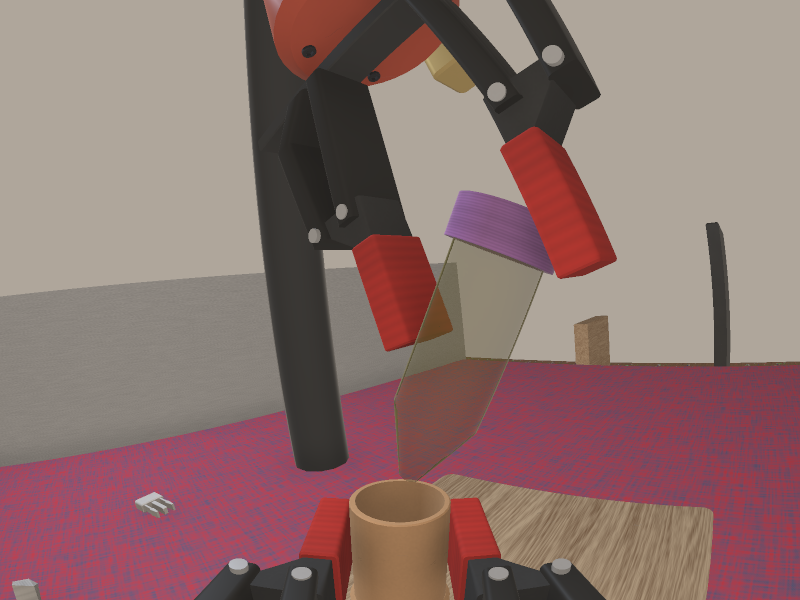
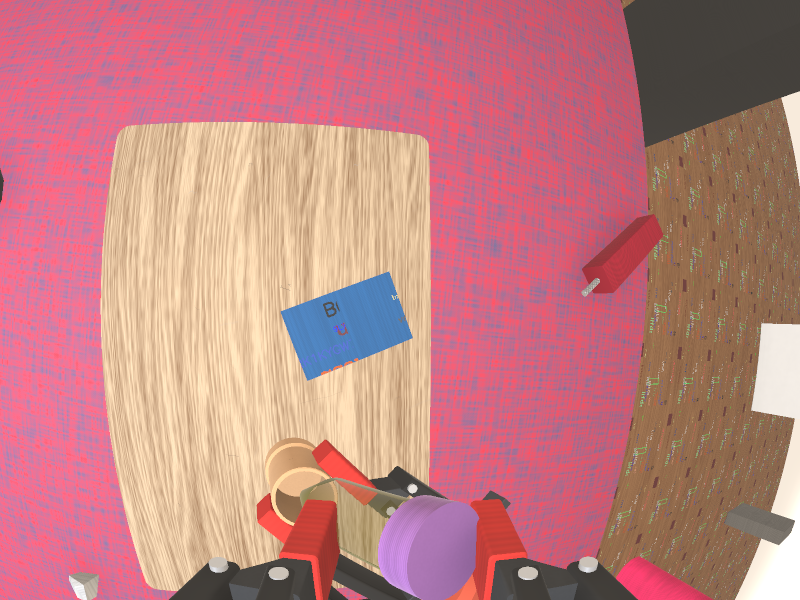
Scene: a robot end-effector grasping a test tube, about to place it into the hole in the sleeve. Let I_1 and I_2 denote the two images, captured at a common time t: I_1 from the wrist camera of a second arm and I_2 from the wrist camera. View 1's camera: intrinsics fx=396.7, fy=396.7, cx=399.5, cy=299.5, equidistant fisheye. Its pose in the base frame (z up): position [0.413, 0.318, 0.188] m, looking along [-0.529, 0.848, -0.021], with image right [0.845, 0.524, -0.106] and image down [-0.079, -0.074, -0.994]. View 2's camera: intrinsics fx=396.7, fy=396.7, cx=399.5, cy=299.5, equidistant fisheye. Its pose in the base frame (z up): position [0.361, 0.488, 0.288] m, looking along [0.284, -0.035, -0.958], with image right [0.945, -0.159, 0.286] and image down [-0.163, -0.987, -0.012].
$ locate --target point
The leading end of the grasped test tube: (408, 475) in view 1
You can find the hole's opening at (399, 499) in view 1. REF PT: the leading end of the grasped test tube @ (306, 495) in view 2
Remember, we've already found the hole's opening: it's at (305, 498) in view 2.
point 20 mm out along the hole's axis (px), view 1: (399, 437)
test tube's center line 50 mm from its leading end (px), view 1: (473, 320)
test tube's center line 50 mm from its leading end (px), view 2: (379, 528)
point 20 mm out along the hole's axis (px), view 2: (311, 517)
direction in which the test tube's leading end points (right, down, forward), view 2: [-0.65, 0.18, 0.74]
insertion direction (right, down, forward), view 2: [-0.34, 0.10, 0.93]
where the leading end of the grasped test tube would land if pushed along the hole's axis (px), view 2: (304, 490)
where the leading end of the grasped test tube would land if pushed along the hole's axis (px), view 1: (408, 494)

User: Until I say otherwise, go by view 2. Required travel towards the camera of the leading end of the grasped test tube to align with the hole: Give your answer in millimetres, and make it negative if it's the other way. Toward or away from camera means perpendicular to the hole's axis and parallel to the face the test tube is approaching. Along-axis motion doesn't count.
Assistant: -4.0

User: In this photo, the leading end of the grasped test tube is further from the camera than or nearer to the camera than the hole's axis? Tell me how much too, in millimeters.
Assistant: nearer, 4.0 mm

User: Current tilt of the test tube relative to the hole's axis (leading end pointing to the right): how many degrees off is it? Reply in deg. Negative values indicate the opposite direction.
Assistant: -22

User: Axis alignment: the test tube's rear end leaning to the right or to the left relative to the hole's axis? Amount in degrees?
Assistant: right, 22°

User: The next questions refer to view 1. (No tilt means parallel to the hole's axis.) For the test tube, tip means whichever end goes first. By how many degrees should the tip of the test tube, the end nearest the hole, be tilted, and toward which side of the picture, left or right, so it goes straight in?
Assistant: 19° to the right

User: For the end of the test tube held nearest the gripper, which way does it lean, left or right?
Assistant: right
